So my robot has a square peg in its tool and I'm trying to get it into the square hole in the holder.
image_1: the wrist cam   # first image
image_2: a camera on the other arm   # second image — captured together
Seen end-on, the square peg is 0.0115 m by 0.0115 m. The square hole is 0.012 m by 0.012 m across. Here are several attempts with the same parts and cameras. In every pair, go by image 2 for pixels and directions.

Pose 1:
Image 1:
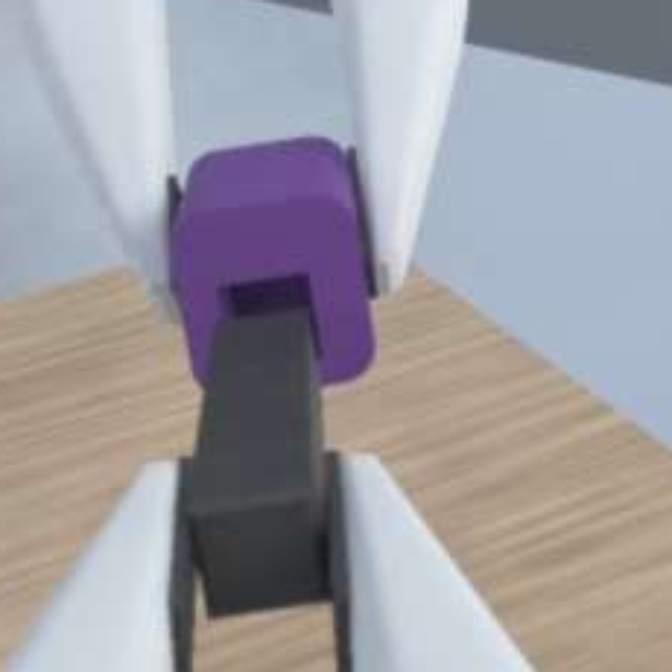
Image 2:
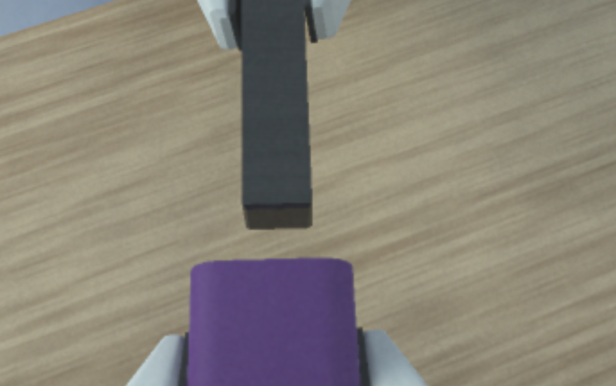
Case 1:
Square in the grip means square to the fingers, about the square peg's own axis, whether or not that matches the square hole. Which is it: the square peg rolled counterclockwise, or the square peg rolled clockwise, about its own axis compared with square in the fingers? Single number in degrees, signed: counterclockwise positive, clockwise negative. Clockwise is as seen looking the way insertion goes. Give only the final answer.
+7

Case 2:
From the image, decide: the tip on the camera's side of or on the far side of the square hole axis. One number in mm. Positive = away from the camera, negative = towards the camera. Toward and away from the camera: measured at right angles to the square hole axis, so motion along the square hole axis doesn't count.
-0.2

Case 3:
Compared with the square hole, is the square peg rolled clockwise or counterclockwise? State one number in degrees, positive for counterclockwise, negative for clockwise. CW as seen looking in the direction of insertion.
0
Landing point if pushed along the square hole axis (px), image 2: (279, 288)

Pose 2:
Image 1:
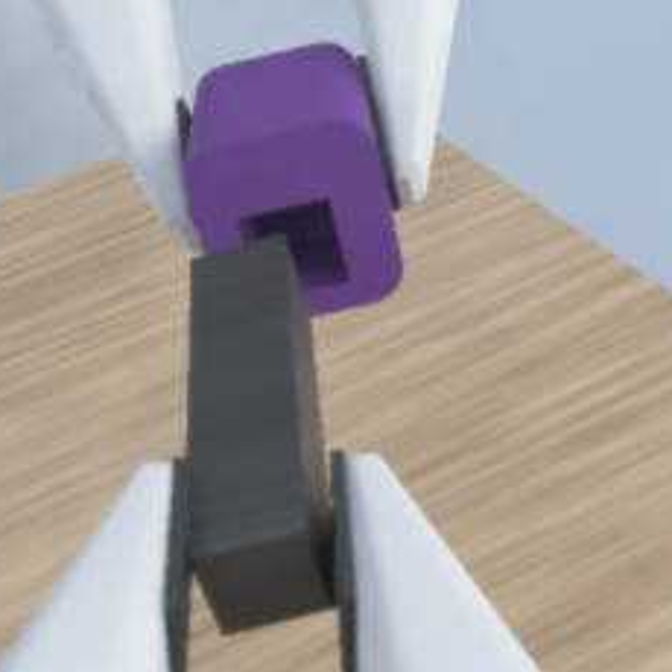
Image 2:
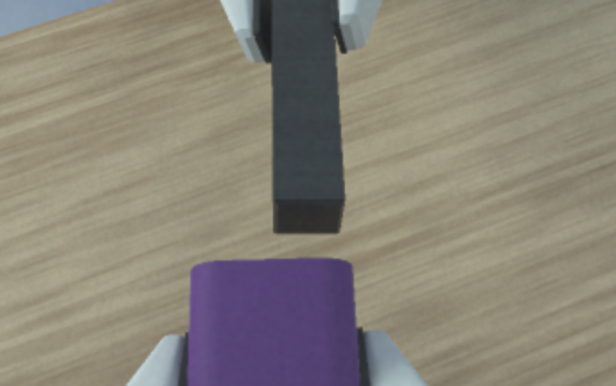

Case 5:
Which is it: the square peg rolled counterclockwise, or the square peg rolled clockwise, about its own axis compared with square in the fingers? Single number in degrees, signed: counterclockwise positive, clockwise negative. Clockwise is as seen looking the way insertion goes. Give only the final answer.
+14

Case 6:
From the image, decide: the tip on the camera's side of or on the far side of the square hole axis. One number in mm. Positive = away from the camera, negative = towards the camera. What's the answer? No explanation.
-2.3

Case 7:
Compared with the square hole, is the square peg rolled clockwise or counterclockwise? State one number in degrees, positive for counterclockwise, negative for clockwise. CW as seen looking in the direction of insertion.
+3
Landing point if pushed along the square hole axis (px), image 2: (310, 284)

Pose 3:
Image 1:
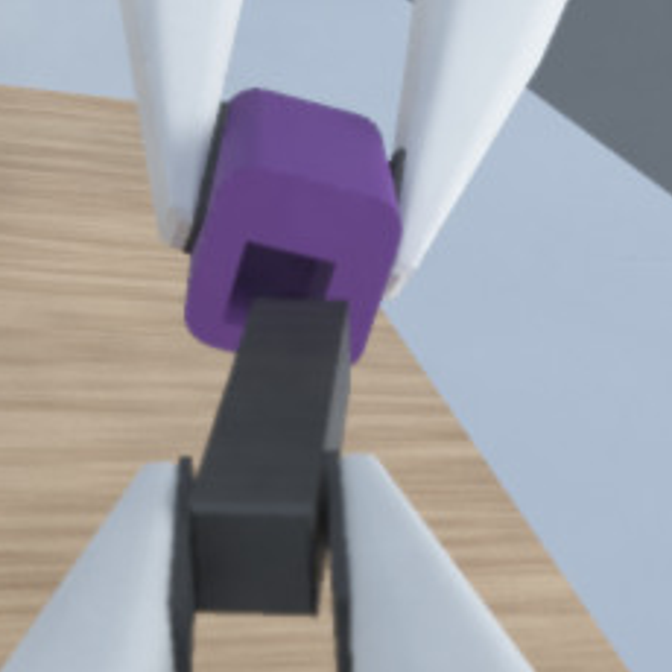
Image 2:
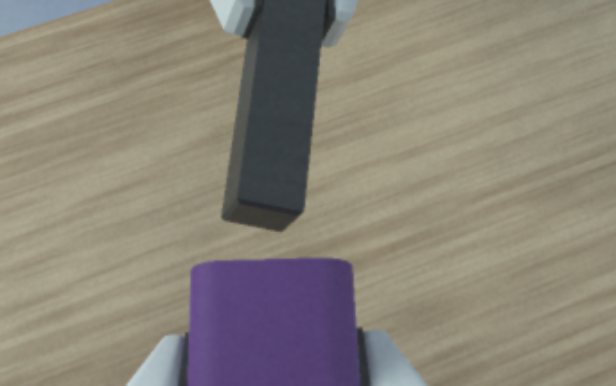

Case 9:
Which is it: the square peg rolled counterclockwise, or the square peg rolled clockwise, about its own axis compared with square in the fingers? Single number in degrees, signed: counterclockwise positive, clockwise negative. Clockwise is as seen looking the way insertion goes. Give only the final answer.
0

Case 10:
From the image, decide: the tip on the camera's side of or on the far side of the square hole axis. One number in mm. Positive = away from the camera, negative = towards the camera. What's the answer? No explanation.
-0.1

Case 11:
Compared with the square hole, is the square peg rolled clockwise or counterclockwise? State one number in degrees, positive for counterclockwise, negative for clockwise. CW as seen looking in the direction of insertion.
+18
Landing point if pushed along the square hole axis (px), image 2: (261, 289)

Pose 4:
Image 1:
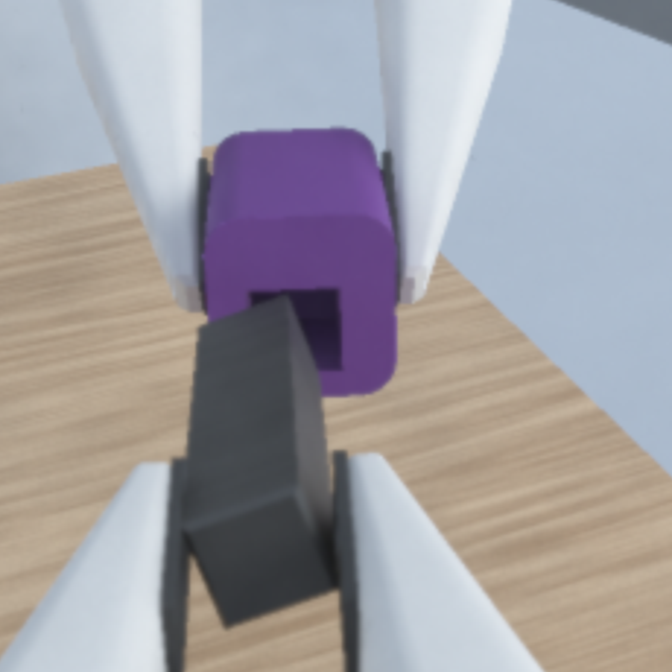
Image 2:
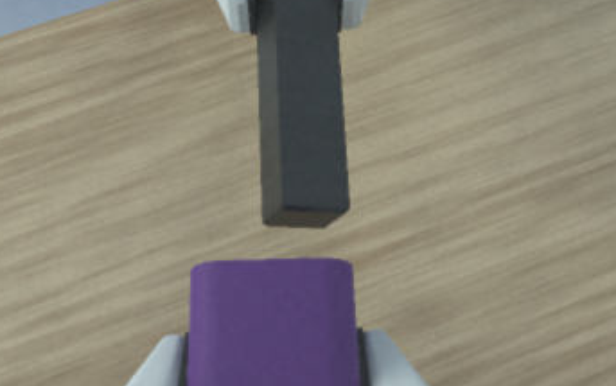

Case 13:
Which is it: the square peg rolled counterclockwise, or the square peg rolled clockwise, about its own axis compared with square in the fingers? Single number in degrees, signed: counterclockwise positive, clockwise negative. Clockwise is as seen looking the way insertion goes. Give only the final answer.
+18

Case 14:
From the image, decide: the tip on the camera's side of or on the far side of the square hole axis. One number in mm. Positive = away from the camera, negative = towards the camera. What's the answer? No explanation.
-3.2

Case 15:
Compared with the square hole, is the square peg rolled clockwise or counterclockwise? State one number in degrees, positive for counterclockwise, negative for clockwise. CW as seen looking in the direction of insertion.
+18
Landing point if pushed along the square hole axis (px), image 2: (307, 282)

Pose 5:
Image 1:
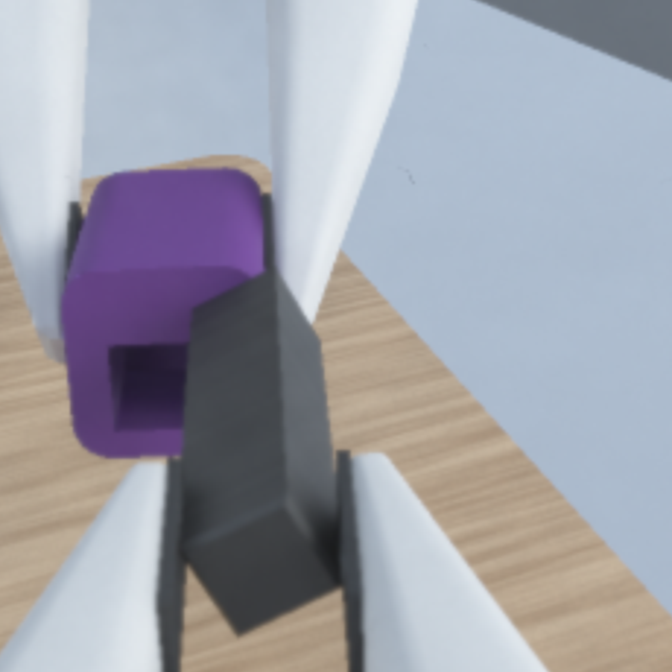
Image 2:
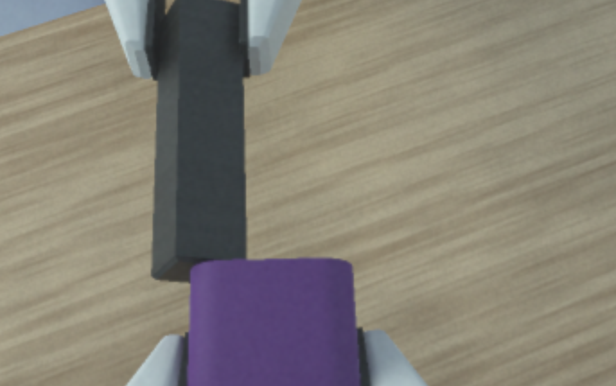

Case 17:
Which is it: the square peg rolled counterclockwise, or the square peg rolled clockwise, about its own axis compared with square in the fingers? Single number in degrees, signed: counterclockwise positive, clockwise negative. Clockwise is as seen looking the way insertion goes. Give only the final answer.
+26

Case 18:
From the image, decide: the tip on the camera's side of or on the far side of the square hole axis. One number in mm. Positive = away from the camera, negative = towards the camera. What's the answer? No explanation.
-7.8

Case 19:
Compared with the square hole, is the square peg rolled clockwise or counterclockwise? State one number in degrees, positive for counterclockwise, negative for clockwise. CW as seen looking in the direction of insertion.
+26
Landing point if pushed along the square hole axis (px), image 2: (198, 275)

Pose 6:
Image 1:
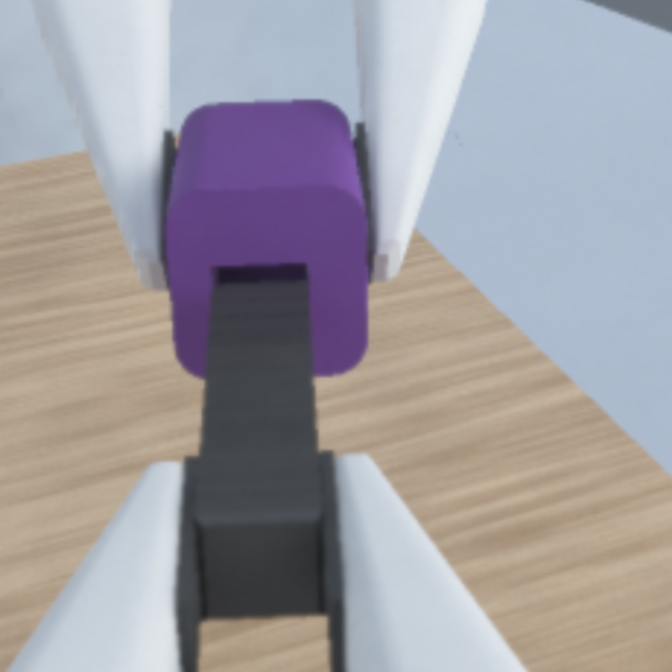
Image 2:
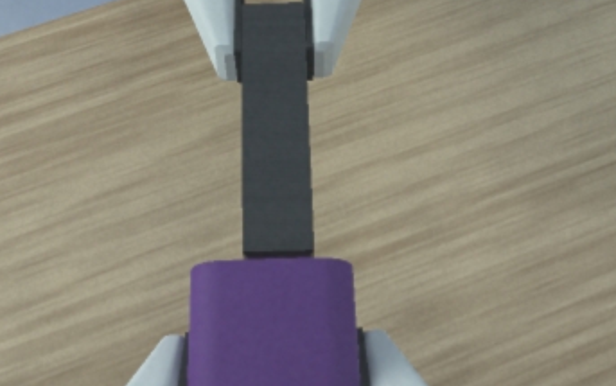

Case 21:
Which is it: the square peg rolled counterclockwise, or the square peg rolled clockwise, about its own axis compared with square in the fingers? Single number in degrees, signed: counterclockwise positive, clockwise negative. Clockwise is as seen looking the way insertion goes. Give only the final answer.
0

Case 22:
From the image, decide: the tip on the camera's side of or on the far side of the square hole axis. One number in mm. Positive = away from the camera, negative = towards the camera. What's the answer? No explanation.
0.0

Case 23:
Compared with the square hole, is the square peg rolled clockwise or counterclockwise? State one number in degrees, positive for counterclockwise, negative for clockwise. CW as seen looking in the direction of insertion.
0
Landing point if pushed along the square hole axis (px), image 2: (279, 288)
